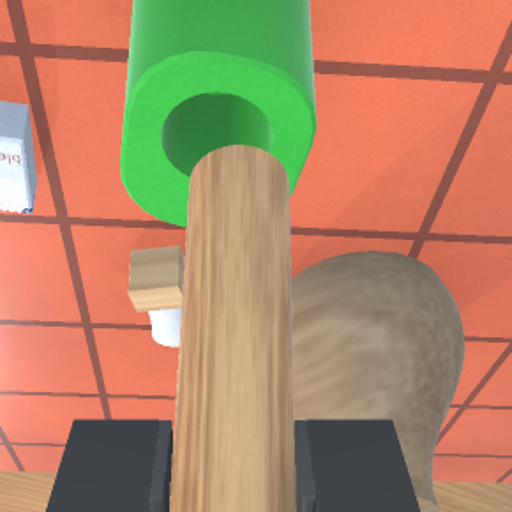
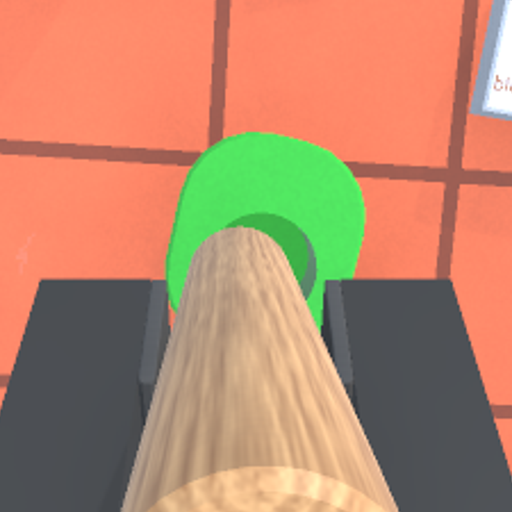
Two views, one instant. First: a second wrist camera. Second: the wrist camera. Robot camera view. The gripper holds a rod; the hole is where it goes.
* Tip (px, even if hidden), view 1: [239, 183]
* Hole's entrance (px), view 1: [217, 141]
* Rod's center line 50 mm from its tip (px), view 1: [232, 499]
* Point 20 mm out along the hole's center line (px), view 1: [215, 247]
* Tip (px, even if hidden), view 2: [239, 277]
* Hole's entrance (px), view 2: [261, 268]
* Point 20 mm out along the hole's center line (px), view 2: [264, 284]
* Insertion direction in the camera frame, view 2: [0.00, -0.19, 0.98]
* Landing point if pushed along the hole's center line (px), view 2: [239, 270]
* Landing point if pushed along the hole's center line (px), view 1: [239, 139]
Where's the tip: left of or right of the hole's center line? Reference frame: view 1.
Right
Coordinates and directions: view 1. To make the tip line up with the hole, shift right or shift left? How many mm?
Left, 3 mm
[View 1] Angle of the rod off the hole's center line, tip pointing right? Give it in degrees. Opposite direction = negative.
1
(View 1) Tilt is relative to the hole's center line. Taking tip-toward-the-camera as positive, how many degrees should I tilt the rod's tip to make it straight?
3 degrees
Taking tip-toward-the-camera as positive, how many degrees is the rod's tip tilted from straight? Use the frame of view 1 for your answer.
-3 degrees
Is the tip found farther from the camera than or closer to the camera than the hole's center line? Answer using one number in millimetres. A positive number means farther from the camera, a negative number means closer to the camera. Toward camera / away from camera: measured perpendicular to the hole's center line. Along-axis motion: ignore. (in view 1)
0
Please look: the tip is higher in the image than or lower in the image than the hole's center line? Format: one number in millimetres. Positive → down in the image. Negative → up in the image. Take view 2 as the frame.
0
